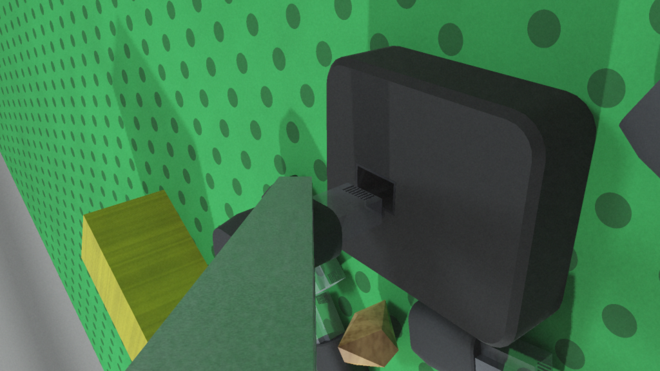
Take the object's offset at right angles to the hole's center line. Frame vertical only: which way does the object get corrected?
Toward the top

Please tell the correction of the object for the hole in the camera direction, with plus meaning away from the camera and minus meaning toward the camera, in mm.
-2 mm

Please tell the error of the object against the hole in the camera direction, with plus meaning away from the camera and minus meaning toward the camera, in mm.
+2 mm
